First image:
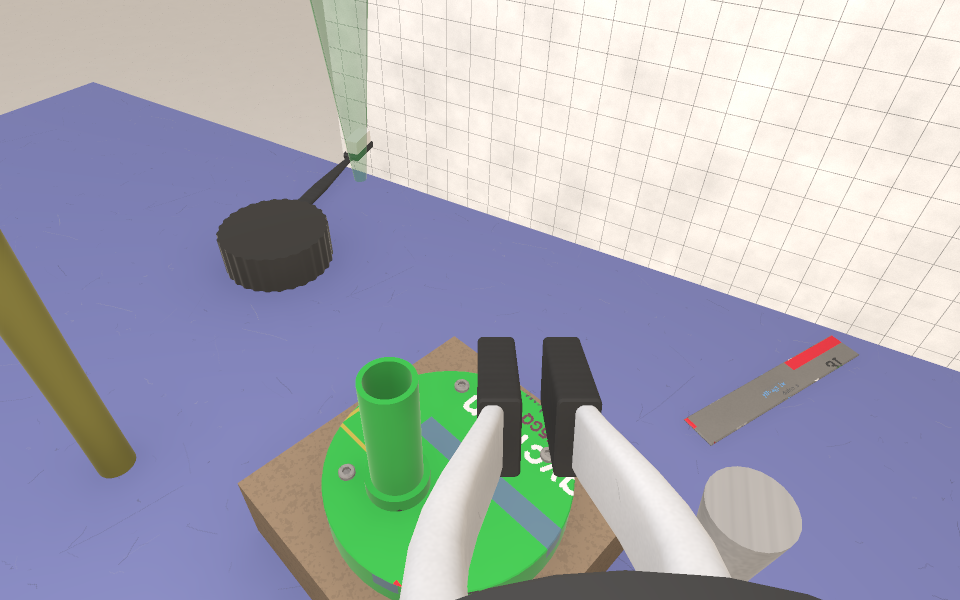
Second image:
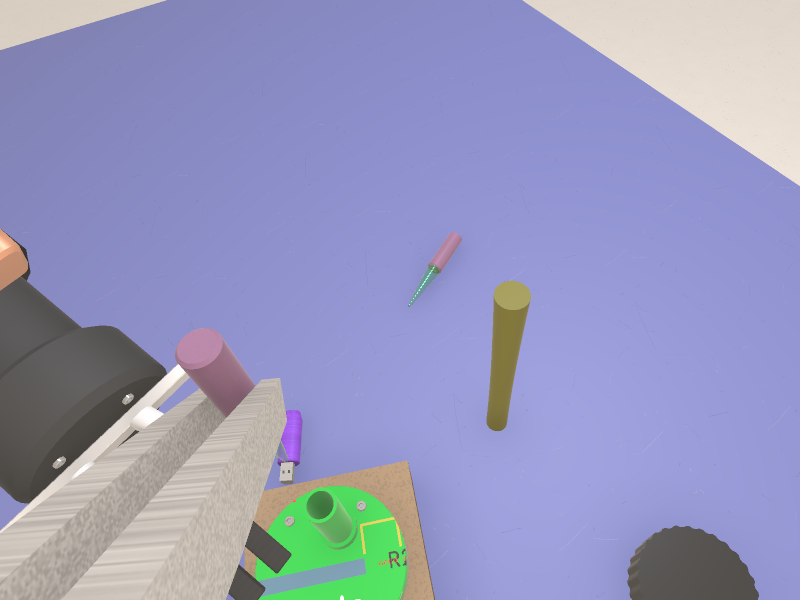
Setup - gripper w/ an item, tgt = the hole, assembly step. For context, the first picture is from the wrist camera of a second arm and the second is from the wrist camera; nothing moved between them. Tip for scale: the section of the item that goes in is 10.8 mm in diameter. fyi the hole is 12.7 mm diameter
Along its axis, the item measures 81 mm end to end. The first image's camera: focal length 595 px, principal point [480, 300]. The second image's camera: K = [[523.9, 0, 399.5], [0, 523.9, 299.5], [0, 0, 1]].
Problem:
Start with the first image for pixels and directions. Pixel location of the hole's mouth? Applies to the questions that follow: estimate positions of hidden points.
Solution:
[386, 379]
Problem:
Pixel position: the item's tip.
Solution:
[360, 179]
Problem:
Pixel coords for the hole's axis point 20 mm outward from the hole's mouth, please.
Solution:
[380, 323]
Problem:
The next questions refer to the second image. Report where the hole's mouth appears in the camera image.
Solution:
[320, 504]
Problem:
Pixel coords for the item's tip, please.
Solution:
[285, 459]
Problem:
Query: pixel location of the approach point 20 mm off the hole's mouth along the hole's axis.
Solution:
[309, 492]
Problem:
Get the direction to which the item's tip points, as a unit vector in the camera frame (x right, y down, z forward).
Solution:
[0.10, 0.59, 0.80]
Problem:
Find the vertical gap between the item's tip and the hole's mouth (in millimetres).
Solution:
58
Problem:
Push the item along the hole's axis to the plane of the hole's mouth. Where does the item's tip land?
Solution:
[320, 502]
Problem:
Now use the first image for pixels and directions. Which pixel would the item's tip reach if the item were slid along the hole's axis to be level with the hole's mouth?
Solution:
[383, 381]
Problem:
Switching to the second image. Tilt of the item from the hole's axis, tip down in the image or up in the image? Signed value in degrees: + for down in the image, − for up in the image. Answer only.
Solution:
0
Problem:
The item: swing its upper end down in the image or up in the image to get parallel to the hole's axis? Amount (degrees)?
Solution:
0 degrees
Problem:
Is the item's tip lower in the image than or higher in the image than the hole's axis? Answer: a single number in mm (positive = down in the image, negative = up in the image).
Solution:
-1
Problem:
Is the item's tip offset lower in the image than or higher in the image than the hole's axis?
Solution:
Higher
